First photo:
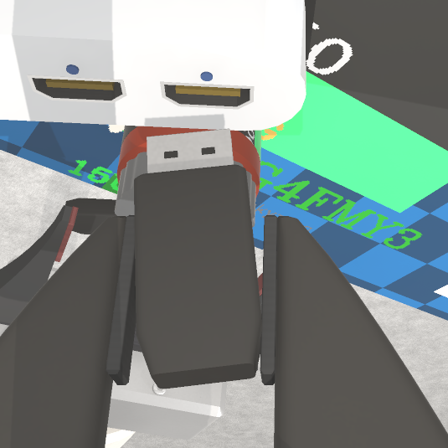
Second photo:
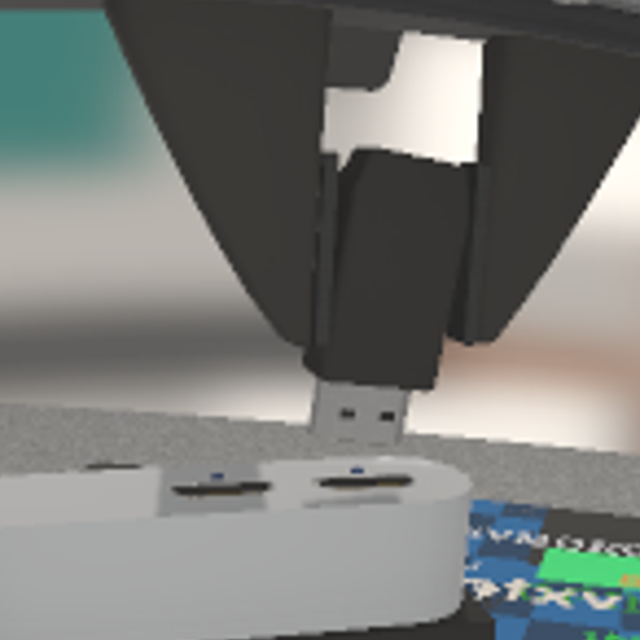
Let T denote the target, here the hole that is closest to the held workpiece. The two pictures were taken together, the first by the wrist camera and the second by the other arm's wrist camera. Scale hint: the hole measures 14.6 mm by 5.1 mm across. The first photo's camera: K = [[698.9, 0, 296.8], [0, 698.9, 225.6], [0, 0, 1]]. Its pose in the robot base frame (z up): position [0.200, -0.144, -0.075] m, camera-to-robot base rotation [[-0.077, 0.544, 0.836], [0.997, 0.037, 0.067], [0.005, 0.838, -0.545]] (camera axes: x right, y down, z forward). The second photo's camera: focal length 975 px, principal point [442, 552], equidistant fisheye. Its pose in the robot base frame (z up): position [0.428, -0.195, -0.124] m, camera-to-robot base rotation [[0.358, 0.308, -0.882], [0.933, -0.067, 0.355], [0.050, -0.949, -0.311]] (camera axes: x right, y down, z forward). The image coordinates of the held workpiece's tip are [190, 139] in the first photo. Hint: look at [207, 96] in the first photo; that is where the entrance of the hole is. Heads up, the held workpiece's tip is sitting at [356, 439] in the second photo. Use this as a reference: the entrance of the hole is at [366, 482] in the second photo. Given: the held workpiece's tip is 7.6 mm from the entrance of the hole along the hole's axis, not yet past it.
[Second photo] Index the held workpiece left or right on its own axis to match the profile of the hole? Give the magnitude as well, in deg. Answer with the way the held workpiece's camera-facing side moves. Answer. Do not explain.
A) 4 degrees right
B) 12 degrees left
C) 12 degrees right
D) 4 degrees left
D
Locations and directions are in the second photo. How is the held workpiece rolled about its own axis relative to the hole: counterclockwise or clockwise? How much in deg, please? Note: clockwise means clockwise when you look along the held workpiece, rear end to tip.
4 degrees counterclockwise
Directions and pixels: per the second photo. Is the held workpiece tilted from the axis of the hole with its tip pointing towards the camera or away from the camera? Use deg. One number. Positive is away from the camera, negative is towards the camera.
-2
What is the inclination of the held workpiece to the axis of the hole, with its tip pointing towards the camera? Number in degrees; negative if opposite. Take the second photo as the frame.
+2
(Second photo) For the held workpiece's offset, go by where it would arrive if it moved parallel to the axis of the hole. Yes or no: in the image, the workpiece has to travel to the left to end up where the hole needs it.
No
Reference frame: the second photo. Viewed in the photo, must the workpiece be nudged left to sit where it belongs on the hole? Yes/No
No
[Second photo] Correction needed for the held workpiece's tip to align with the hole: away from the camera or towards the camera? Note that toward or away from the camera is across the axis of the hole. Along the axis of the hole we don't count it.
away
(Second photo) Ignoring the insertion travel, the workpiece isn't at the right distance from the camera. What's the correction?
Move it farther from the camera.
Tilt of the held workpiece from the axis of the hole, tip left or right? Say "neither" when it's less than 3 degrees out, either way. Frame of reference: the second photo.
left
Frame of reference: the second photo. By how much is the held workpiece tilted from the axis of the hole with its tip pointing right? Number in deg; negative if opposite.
-7
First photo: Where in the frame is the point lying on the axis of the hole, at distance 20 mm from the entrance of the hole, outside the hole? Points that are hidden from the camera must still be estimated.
[200, 194]
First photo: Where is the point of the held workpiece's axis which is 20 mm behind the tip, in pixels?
[196, 243]
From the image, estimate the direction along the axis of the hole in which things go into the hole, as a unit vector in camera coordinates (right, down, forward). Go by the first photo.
[0.00, -0.88, 0.48]
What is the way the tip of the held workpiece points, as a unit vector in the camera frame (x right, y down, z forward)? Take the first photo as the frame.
[-0.12, -0.88, 0.46]
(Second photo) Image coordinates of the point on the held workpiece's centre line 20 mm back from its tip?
[381, 304]
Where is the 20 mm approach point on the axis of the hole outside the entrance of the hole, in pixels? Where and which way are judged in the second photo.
[374, 352]
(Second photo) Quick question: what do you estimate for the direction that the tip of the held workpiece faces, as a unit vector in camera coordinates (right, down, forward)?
[-0.19, 0.92, 0.34]
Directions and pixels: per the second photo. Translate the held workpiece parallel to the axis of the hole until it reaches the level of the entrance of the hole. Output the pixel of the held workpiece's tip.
[354, 488]
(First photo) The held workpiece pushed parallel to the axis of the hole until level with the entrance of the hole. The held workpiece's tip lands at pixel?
[193, 104]
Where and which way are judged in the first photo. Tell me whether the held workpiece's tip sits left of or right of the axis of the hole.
left
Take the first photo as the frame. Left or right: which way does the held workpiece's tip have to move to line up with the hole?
right
